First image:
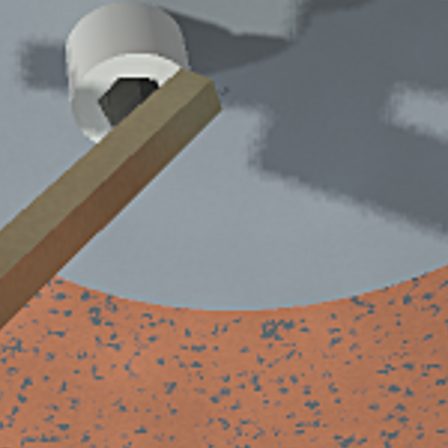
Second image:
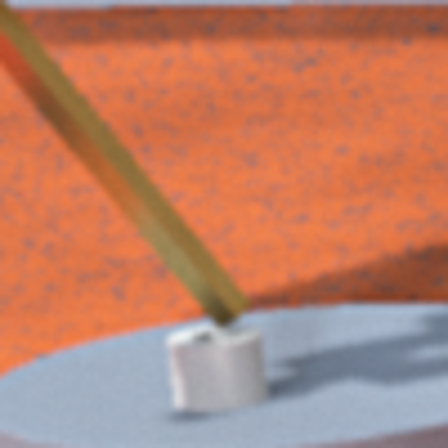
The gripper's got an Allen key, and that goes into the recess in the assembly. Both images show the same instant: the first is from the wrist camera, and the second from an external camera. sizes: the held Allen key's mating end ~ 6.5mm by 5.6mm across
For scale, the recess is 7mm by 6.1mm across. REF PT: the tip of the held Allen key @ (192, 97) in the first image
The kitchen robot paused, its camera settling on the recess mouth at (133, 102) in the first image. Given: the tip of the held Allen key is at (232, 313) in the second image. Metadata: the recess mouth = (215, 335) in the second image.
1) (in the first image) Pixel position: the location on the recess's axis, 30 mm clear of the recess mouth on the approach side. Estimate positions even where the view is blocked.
(169, 323)

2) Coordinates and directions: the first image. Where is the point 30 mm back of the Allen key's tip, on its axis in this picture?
(47, 234)

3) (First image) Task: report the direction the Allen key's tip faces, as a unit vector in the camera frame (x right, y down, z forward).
[0.55, -0.40, 0.73]

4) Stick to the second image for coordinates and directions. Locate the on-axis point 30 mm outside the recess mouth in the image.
(190, 108)

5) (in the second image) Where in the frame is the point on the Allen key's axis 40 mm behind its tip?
(47, 86)

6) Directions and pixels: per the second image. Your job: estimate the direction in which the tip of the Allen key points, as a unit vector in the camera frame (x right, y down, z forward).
[0.46, 0.69, 0.56]

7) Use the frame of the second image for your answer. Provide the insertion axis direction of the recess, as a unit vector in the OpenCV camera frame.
[0.04, 0.96, 0.28]

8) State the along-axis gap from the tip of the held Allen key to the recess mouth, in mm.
1.6 mm

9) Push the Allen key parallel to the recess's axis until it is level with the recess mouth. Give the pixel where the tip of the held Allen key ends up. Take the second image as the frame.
(234, 325)

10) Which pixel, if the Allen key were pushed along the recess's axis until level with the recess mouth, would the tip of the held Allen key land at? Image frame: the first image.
(190, 87)

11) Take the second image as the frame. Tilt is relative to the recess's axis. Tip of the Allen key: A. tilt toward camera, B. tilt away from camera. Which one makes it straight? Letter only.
A

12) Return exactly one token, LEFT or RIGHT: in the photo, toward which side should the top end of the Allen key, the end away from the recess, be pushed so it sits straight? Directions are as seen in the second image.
RIGHT

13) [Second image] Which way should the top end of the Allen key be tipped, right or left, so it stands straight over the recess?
It should be tipped right.

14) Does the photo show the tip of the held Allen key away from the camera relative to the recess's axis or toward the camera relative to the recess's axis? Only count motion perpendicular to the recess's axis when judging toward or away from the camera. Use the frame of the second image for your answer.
away

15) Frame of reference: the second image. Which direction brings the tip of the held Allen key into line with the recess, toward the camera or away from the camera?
toward

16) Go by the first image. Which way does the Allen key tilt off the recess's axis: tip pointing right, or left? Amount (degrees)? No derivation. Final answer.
right, 28.0°

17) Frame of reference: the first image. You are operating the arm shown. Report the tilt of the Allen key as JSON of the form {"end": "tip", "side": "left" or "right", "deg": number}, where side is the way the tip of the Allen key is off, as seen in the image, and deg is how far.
{"end": "tip", "side": "right", "deg": 28.0}
